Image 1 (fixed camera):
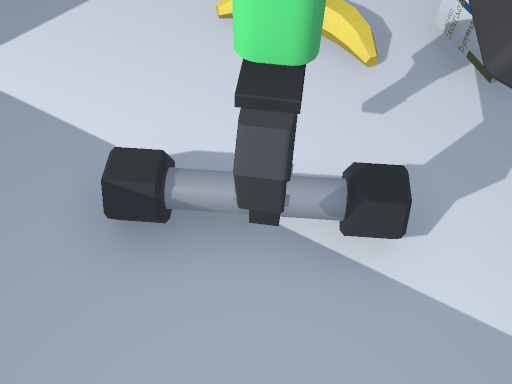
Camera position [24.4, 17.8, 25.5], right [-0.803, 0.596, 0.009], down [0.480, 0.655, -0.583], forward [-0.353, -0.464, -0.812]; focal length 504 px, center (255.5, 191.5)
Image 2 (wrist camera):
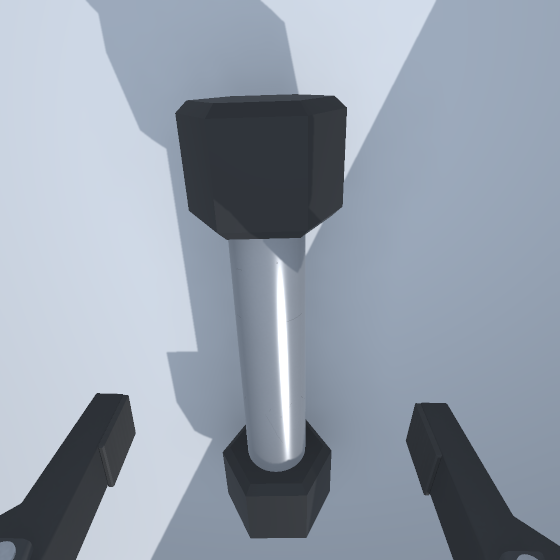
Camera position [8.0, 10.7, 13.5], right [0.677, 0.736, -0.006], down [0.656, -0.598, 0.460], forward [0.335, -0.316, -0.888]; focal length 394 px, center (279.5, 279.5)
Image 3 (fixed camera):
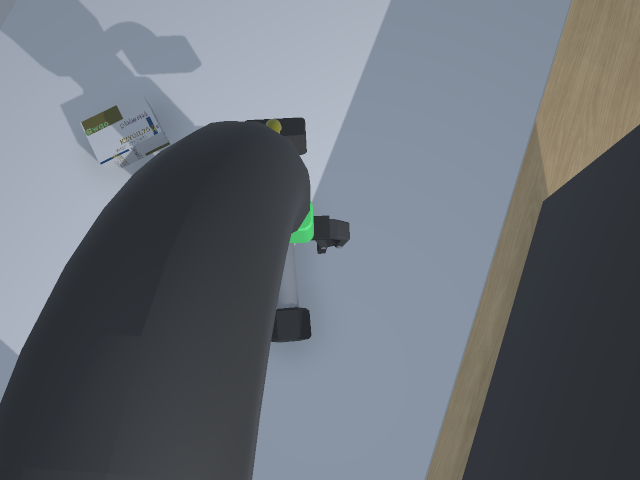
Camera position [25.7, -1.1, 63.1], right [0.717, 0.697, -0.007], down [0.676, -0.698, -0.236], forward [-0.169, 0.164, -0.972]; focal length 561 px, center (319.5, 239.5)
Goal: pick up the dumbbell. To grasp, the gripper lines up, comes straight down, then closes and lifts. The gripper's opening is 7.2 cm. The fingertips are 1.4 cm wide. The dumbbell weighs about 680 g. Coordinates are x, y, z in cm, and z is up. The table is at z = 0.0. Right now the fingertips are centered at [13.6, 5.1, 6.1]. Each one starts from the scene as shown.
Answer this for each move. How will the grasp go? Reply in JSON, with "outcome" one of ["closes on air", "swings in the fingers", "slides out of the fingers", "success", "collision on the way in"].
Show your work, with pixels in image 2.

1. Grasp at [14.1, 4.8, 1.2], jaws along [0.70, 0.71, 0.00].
Open fingertips: [180, 325] and [372, 331]
Their height above the table: 1.2 cm
Way in: clear.
The fingers overlap it by 2.0 cm from their tips.
Width at the pads: 2.4 cm
Once gripped, the pads press on it head-on.
Weight: about 680 g
Center of mass: [272, 350], 0.4 cm horizontally from the middle of where it's gripped
The pads can hold that.
Answer: {"outcome": "success"}

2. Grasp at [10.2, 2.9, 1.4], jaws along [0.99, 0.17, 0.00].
Open fingertips: [65, 235] and [245, 345]
Their height above the table: 1.4 cm
Way in: a finger hits the dumbbell at [271, 375].
Answer: {"outcome": "collision on the way in"}

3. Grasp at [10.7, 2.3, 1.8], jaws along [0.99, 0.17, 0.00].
Open fingertips: [64, 263] and [243, 368]
Their height above the table: 1.8 cm
Way in: a finger hits the dumbbell at [270, 394].
Answer: {"outcome": "collision on the way in"}

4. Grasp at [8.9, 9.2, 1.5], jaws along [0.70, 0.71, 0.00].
Open fingertips: [143, 135] and [391, 144]
Their height above the table: 1.5 cm
Way in: clear.
The fingers overlap it by 2.5 cm from their tips.
Width at the pads: 4.6 cm
Once gripped, the pads press on it head-on.
Weight: about 680 g
Center of mass: [272, 350], 7.2 cm horizontally from the middle of where it's gripped
That's more twist than the pads can resist.
Answer: {"outcome": "swings in the fingers"}

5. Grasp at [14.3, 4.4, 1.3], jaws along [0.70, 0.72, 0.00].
Open fingertips: [178, 337] and [368, 342]
Their height above the table: 1.3 cm
Way in: clear.
The fingers overlap it by 1.9 cm from their tips.
Width at the pads: 2.4 cm
Once gripped, the pads press on it head-on.
Weight: about 680 g
Center of mass: [272, 350], 0.0 cm horizontally from the middle of where it's gripped
The pads can hold that.
Answer: {"outcome": "success"}

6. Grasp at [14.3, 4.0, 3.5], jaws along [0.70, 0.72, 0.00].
Open fingertips: [153, 381] and [369, 387]
Their height above the table: 3.5 cm
Way in: clear.
Between the pads: nothing. They close 0.3 cm short of it.
Answer: {"outcome": "closes on air"}
